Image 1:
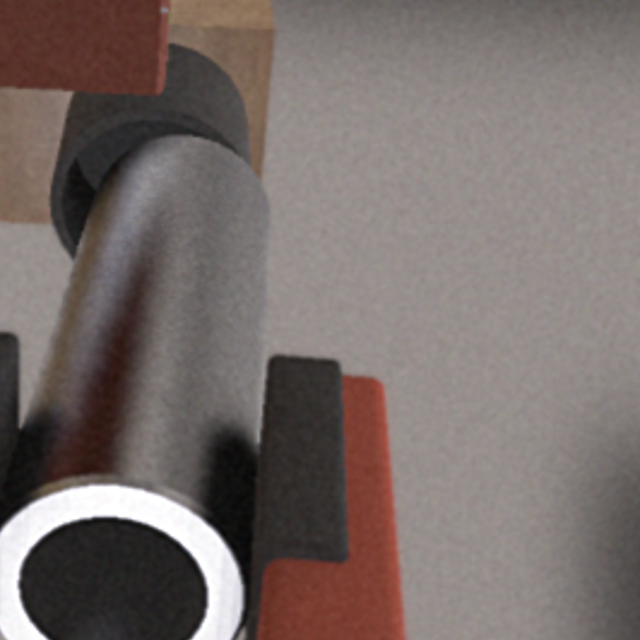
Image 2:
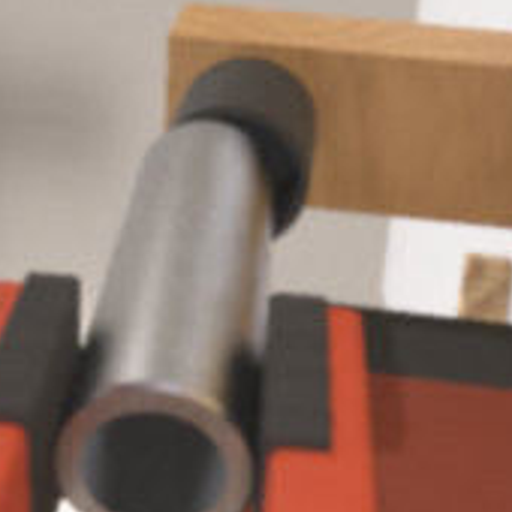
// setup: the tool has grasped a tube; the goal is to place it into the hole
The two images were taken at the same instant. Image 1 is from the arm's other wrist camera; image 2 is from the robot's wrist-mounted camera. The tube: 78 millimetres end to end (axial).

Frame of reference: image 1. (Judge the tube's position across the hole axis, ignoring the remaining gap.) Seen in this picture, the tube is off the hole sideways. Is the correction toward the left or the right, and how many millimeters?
Toward the left, 4.0 mm
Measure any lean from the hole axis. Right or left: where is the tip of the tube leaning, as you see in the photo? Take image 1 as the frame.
right
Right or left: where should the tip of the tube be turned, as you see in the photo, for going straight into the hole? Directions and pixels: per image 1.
left
